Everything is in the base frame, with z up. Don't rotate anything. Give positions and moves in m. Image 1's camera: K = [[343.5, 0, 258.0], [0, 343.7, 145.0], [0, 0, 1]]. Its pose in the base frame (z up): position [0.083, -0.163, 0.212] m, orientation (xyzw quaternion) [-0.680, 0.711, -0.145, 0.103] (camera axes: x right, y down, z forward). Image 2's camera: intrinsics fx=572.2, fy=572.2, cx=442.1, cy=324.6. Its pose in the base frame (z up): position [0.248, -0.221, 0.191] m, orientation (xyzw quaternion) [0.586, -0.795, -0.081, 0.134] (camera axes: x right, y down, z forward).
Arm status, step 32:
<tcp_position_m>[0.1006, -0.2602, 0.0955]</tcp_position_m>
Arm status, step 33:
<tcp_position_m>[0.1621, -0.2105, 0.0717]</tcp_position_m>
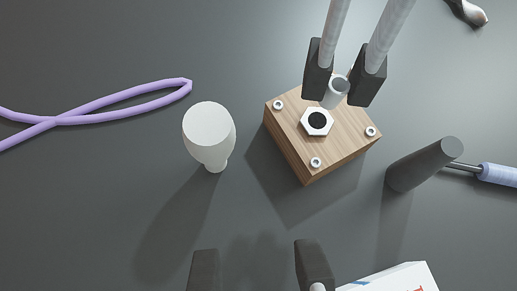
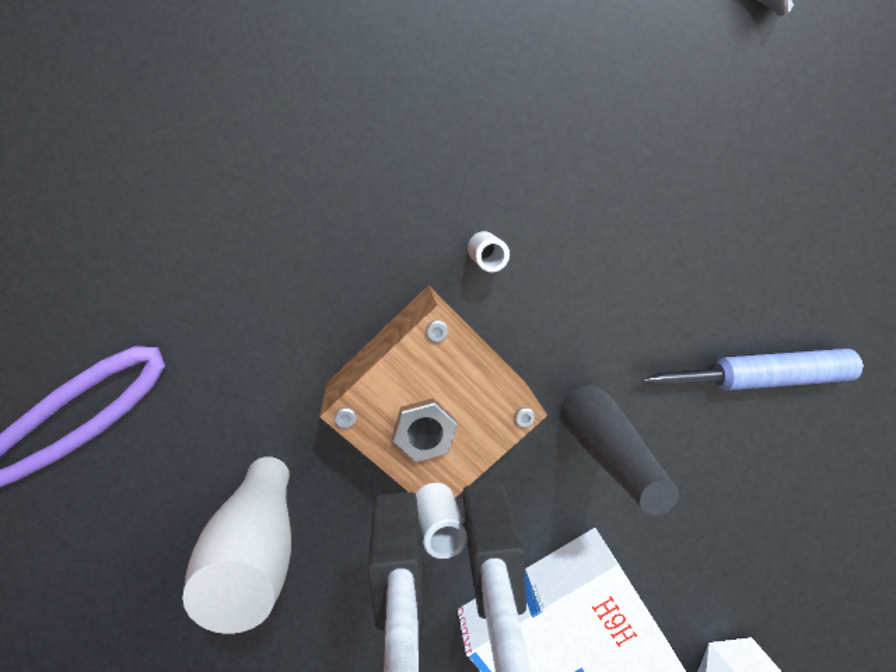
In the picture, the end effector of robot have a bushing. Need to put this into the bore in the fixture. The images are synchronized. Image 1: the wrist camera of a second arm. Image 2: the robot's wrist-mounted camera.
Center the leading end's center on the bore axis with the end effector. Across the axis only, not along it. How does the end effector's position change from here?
[0.0031, -0.0016, 0.0000]

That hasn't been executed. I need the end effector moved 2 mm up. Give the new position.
[0.1621, -0.2105, 0.0737]

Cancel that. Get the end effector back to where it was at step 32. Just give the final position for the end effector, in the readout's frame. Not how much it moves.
[0.1006, -0.2602, 0.0955]
